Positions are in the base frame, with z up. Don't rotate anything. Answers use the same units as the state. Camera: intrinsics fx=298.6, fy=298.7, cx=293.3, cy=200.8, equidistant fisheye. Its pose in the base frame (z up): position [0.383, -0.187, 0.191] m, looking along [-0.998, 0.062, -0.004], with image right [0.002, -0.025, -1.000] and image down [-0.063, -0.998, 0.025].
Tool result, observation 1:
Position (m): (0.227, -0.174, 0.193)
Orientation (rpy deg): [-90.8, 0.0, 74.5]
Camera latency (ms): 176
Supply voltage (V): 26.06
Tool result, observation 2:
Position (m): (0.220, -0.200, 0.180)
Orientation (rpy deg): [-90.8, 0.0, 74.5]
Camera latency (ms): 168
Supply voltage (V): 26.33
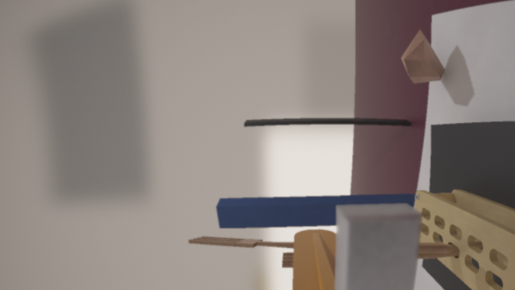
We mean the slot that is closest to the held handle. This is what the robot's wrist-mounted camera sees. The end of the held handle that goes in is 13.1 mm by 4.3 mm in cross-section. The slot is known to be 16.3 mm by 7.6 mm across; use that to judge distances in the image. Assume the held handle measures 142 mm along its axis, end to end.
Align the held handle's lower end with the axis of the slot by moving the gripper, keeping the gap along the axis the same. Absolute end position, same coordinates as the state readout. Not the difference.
(0.220, -0.199, 0.180)
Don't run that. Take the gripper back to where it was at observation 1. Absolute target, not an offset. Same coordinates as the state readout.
(0.227, -0.174, 0.193)
